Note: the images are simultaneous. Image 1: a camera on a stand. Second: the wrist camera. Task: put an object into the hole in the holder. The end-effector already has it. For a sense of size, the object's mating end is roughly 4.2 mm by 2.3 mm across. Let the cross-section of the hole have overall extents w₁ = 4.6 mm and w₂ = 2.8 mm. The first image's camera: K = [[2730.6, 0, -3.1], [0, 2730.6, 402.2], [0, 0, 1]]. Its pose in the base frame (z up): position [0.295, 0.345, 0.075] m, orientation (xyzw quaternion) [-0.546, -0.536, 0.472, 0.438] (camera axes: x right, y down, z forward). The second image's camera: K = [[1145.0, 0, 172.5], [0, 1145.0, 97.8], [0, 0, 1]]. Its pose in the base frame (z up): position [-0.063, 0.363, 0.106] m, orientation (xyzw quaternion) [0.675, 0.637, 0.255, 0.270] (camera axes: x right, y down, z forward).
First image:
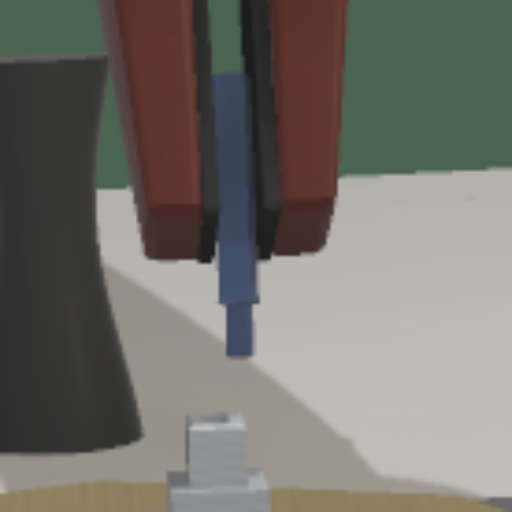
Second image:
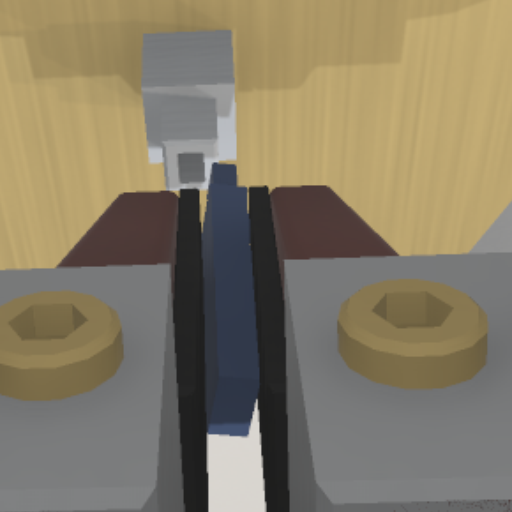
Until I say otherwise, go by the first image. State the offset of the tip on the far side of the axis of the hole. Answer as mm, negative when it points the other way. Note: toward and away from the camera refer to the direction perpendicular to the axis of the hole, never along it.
4.3
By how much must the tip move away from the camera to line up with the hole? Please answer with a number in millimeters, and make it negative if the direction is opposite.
-4.3
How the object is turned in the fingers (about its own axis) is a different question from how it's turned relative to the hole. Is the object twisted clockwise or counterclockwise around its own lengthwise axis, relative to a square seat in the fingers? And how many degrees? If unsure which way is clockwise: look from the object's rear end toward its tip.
Clockwise, 10°
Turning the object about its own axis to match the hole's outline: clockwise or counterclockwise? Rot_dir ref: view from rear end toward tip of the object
Counterclockwise
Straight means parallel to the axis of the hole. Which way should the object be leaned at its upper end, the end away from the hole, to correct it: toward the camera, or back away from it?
Toward the camera
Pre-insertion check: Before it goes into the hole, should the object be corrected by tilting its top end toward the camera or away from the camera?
Its top end should be tilted 10° toward the camera.
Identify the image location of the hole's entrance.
(214, 418)
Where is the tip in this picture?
(240, 357)
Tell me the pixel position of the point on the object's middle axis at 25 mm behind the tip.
(232, 112)
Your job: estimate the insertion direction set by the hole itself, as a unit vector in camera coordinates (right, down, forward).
[0.05, 0.98, 0.17]
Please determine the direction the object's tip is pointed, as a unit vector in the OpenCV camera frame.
[0.03, 1.00, 0.00]
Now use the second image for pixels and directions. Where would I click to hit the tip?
(221, 179)
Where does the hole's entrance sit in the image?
(191, 168)
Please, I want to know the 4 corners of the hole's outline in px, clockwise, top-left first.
(176, 153), (203, 152), (205, 182), (179, 183)
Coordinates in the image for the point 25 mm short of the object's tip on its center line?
(231, 371)
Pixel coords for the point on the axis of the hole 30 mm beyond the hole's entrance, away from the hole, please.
(195, 427)
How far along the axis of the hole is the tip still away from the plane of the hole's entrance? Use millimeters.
5.5 mm
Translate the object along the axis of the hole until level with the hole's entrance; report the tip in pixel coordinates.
(219, 139)
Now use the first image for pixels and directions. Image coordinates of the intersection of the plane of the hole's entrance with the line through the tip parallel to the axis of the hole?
(242, 410)
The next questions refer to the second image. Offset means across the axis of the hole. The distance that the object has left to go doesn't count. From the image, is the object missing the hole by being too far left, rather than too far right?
No
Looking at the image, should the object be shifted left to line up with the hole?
Yes
